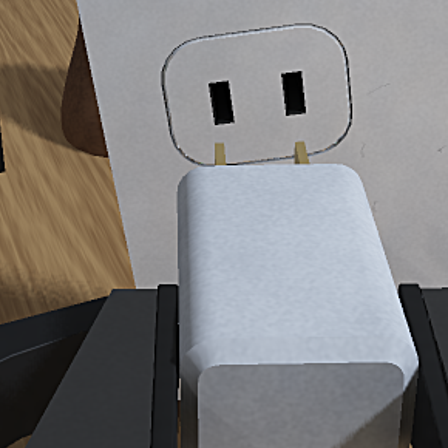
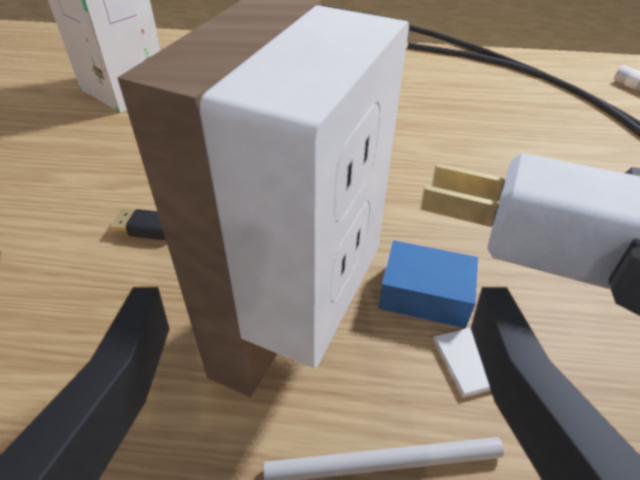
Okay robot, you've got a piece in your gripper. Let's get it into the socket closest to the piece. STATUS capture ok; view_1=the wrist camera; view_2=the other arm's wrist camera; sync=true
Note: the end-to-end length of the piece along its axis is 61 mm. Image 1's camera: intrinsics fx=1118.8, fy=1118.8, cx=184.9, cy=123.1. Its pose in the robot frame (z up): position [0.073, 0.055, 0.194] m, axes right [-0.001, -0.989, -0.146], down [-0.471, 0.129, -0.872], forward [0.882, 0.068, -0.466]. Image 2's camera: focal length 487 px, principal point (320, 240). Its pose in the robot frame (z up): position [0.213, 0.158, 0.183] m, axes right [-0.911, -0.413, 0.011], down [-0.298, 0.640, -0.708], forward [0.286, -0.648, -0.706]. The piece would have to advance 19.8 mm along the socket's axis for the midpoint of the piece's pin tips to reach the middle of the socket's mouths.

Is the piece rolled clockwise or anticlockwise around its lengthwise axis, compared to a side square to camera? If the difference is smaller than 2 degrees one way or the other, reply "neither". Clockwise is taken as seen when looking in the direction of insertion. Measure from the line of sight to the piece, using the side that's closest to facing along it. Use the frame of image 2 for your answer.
anticlockwise
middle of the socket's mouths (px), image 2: (358, 162)
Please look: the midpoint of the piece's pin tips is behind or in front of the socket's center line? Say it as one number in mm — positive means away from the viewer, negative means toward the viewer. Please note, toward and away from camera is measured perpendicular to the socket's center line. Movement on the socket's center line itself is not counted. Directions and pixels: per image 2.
-0.4
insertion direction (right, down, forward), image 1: [0.00, -0.47, 0.88]
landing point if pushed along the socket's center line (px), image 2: (356, 166)
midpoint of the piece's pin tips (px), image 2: (427, 185)
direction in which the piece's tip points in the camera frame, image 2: [-0.92, -0.26, 0.30]
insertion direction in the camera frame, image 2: [-0.91, -0.30, 0.29]
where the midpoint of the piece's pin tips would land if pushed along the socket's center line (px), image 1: (252, 102)
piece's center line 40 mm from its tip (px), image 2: (595, 225)
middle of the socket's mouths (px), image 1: (257, 98)
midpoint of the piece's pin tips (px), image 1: (258, 158)
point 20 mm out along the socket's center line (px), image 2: (430, 181)
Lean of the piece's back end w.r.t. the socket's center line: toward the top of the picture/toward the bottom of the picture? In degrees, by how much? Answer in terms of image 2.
up, 2.2 degrees
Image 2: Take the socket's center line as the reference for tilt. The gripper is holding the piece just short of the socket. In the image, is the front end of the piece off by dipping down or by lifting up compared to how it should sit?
down
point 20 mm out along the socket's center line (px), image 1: (264, 155)
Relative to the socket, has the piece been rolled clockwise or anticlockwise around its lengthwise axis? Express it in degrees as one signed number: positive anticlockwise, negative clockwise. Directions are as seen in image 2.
-7.8
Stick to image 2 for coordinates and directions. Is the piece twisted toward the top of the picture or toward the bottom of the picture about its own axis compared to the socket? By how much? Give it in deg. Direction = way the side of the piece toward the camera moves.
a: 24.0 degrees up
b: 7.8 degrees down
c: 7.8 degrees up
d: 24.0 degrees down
c
